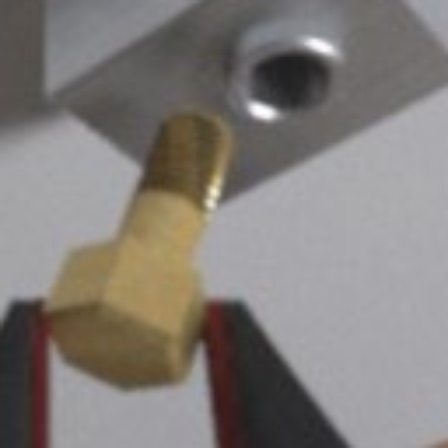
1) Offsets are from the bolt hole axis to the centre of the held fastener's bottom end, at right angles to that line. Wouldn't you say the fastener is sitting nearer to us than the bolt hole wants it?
No
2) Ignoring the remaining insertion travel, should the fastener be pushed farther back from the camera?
No.
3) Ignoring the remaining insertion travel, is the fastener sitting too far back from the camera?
Yes.
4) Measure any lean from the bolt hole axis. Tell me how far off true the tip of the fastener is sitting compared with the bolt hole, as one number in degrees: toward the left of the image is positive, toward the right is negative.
-20°
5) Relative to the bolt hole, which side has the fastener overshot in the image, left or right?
Left
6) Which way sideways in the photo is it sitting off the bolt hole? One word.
left
